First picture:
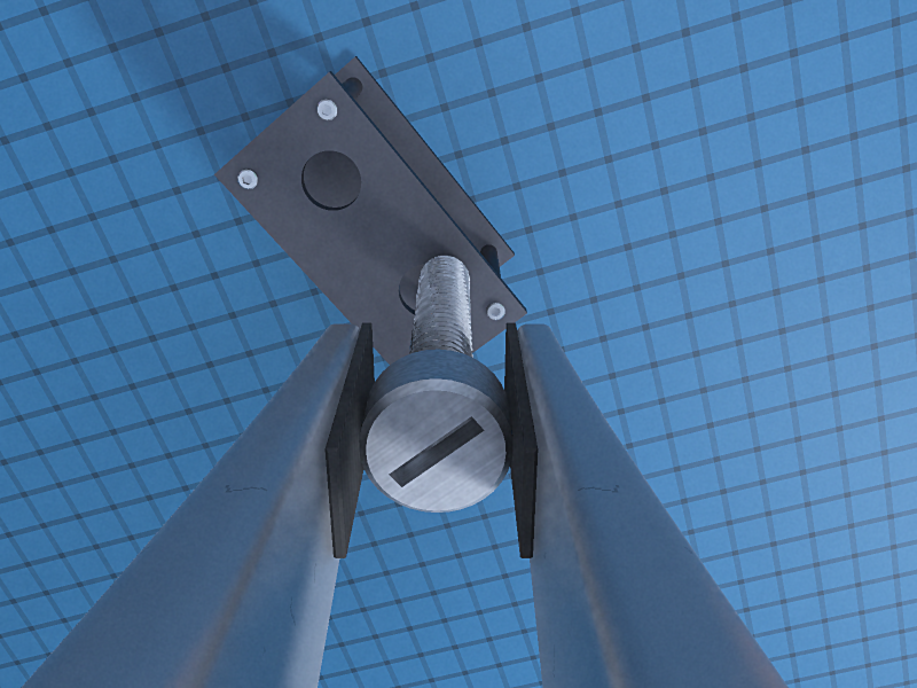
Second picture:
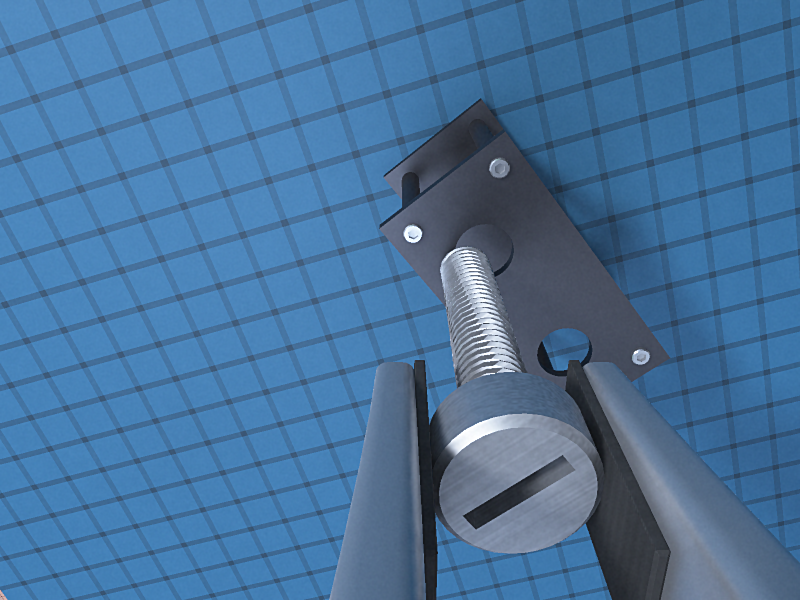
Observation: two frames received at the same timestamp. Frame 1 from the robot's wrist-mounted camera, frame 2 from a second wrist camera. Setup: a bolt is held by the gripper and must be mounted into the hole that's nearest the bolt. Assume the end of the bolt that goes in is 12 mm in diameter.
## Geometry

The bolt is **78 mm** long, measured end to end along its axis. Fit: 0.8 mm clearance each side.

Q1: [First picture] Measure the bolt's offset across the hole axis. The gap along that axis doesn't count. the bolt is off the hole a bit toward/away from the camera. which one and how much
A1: toward, 4.1 mm
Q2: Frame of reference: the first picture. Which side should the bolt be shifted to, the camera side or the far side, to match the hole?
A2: The far side, 4.1 mm.
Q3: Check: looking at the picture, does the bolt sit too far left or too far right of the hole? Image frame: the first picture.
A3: Too far right
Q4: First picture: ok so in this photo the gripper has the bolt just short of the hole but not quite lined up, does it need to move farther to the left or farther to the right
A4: farther to the left
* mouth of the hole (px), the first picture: (426, 291)
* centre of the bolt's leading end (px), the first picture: (444, 278)
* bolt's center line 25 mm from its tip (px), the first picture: (442, 317)
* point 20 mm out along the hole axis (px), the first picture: (423, 323)
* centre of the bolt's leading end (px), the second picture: (465, 269)
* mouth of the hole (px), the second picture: (484, 252)
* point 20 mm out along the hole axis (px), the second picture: (495, 286)
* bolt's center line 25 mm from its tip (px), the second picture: (476, 315)
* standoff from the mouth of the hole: 1.1 mm
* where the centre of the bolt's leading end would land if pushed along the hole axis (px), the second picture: (465, 267)
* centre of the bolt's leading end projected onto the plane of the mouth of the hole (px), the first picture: (444, 276)
